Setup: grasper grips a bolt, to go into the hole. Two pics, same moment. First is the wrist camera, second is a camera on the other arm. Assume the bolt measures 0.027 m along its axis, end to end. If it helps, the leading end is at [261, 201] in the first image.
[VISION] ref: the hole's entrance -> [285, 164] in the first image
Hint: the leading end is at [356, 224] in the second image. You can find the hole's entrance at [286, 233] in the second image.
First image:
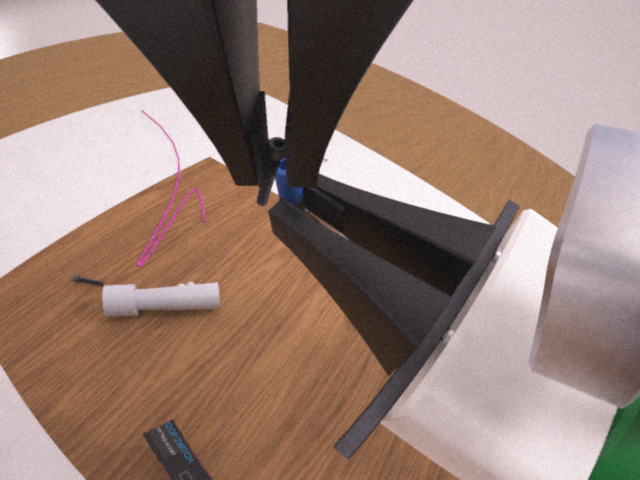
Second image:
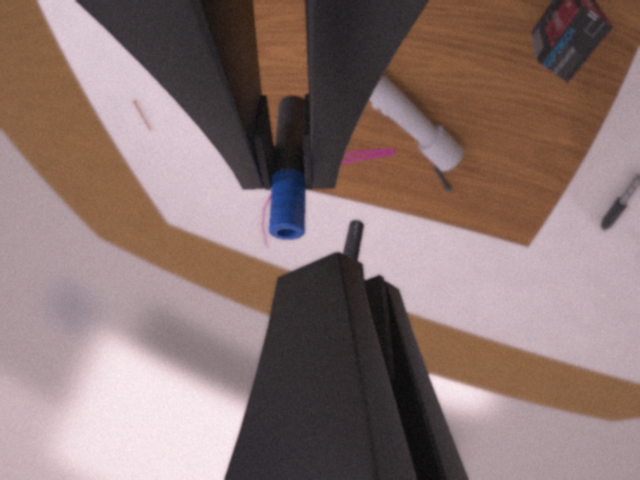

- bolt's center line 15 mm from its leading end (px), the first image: [270, 172]
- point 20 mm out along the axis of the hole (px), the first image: [278, 122]
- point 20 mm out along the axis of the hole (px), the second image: [284, 305]
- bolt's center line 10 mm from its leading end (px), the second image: [350, 255]
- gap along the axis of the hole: 0.7 mm
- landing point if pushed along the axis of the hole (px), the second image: [356, 221]
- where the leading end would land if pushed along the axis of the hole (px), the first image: [262, 203]

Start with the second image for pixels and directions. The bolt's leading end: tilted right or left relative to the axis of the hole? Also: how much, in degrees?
12° right

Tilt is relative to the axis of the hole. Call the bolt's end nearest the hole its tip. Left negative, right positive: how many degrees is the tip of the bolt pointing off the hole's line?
12°

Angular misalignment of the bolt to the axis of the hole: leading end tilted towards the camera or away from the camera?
away

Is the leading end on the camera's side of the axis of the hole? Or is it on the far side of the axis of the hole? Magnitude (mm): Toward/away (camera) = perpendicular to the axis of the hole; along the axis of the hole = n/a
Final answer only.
6.4 mm to the camera's side

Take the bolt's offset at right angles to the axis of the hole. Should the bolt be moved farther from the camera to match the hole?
Yes

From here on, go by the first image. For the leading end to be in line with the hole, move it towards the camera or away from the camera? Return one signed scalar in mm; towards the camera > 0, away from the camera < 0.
-15.9

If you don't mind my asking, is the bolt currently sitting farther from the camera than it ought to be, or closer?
closer

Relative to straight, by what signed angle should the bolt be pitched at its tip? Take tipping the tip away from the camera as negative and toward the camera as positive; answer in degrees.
+6°
